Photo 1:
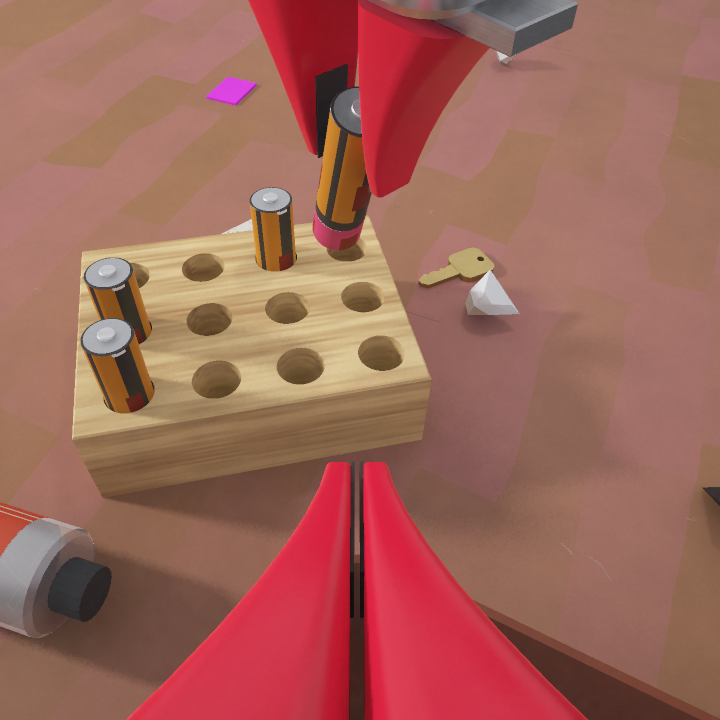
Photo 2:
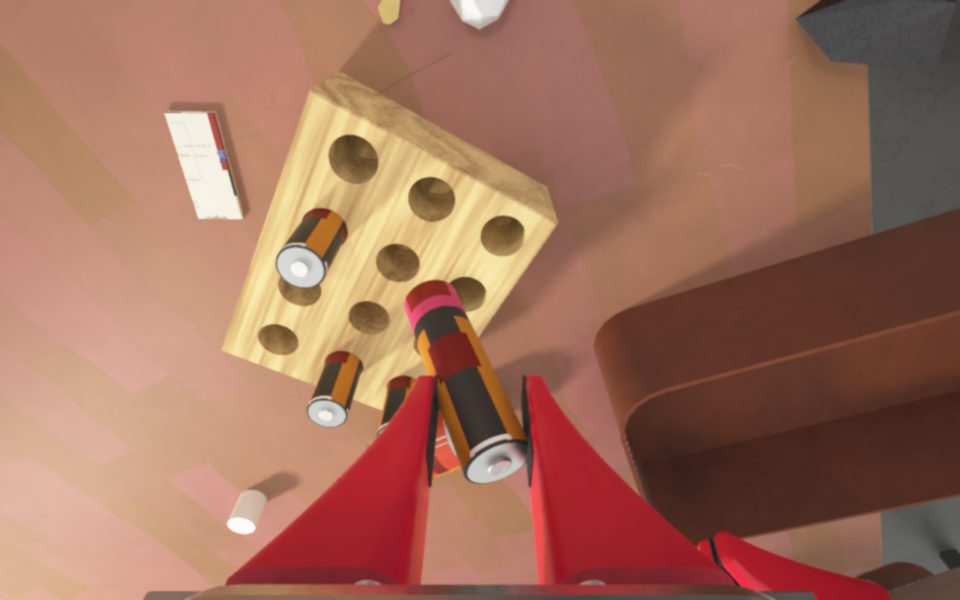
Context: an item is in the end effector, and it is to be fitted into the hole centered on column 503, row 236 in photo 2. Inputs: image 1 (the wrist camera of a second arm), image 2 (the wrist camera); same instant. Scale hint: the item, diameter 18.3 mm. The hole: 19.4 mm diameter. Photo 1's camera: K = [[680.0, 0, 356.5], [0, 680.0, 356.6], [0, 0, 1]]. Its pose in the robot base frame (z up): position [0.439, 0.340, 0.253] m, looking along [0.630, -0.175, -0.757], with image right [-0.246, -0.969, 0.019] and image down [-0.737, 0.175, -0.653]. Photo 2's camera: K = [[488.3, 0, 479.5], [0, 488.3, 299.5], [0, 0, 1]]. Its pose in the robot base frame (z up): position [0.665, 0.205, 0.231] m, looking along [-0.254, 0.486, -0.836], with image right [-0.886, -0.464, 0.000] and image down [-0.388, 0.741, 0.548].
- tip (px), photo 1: (336, 229)
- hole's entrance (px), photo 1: (381, 352)
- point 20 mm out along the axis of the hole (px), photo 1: (383, 318)
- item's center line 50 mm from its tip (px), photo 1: (354, 144)
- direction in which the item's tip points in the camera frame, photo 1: [-0.14, 0.35, 0.93]
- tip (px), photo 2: (430, 300)
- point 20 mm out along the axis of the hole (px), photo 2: (505, 259)
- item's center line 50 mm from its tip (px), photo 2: (478, 415)
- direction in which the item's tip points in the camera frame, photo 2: [-0.33, -0.62, 0.71]
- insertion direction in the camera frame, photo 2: [0.00, -0.55, 0.84]
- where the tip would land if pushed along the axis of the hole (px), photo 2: (439, 238)
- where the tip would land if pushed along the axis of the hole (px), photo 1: (337, 318)

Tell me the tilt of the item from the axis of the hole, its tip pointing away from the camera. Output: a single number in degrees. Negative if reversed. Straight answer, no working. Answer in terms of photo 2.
-7

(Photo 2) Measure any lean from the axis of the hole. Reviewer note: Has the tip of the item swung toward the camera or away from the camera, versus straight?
The tip has swung 7° toward the camera.

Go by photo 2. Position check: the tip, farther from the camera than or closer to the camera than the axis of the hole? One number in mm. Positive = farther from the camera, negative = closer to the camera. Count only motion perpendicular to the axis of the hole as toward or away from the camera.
2.0

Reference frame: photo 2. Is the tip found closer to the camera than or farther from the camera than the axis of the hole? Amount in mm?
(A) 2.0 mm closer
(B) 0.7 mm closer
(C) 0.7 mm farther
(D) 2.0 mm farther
D

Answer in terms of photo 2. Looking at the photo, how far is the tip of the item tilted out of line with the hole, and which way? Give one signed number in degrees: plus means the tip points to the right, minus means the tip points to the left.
-20°

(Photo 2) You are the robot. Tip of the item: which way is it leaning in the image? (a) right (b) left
b
